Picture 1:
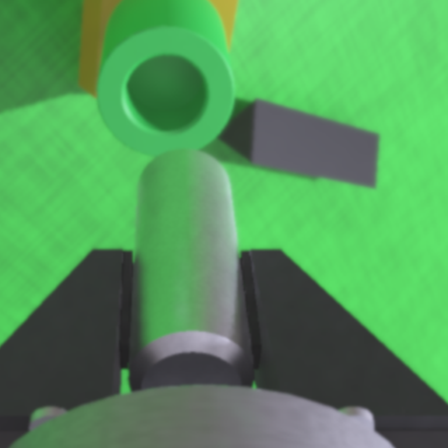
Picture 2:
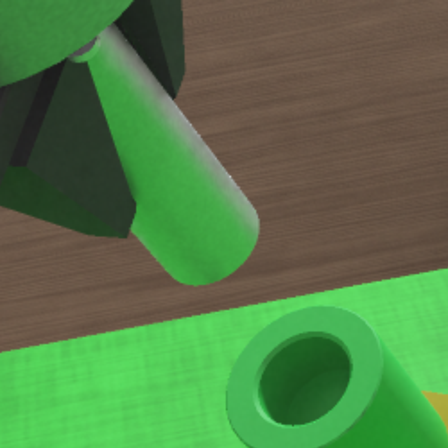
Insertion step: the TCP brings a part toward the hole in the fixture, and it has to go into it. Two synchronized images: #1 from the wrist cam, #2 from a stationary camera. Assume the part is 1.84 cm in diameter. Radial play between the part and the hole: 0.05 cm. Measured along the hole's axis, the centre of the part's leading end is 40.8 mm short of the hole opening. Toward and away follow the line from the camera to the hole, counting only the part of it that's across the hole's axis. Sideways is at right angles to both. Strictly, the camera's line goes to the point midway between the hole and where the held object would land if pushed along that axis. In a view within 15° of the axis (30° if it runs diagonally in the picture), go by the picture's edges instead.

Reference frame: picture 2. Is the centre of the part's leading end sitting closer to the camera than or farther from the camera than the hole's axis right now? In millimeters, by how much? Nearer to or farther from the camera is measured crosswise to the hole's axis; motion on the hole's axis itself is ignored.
Farther, 0.9 mm
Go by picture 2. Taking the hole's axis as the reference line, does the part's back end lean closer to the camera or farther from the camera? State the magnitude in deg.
Closer, 1°
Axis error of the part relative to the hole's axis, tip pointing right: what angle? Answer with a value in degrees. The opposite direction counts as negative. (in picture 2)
-1
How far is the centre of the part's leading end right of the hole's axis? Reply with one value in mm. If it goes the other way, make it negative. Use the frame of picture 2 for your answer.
3.7
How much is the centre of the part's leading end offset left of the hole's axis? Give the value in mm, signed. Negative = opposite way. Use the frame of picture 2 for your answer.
-3.7
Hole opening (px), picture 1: [165, 95]
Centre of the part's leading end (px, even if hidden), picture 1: [183, 185]
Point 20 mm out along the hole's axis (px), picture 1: [165, 132]
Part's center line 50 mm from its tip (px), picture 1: [190, 352]
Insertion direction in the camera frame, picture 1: [0.00, -0.59, 0.81]
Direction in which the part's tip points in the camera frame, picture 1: [0.01, -0.60, 0.80]
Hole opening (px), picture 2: [302, 378]
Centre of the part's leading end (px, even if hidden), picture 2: [215, 245]
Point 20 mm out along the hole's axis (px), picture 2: [255, 324]
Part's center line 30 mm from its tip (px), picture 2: [130, 141]
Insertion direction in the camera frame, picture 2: [0.37, 0.42, 0.83]
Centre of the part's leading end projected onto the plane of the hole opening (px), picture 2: [314, 363]
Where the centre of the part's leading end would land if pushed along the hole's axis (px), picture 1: [179, 102]
